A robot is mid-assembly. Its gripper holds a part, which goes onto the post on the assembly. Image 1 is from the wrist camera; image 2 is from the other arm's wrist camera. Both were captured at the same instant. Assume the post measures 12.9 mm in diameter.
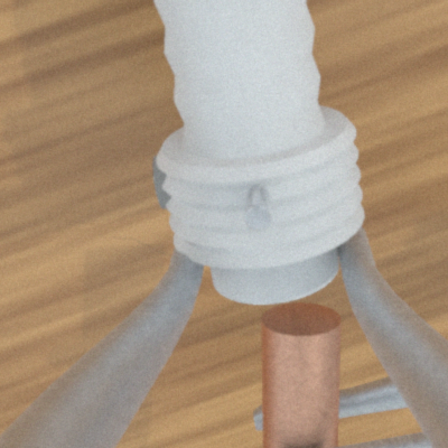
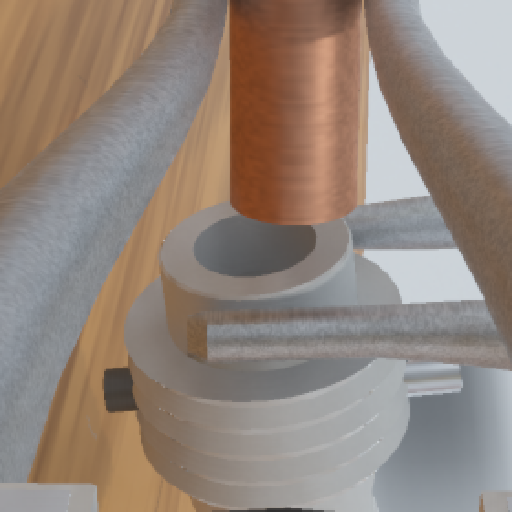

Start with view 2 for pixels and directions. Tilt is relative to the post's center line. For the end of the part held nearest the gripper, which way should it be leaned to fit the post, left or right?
left
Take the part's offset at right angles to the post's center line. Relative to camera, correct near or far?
Near
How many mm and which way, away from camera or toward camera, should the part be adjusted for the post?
3.9 mm toward the camera.
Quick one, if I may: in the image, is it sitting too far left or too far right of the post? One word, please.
left
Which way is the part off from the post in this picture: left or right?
left
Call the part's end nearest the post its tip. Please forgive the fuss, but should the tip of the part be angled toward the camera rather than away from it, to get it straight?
No
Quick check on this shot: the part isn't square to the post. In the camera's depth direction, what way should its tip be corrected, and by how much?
Away from the camera, 7.8°
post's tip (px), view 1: [301, 318]
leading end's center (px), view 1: [276, 273]
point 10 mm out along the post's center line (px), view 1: [301, 260]
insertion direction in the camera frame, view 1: [0.00, 0.93, 0.38]
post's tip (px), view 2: [293, 200]
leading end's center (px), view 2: [254, 242]
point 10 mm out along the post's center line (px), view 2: [292, 290]
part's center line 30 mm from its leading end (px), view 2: [280, 468]
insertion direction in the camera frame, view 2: [0.01, -0.96, -0.27]
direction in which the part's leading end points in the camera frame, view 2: [-0.09, -0.92, -0.39]
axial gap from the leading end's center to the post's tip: 6.3 mm
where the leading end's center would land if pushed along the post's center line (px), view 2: [255, 186]
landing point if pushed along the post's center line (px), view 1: [276, 308]
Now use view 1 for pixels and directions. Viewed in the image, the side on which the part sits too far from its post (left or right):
Left
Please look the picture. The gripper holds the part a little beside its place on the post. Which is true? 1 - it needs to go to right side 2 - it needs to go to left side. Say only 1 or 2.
1
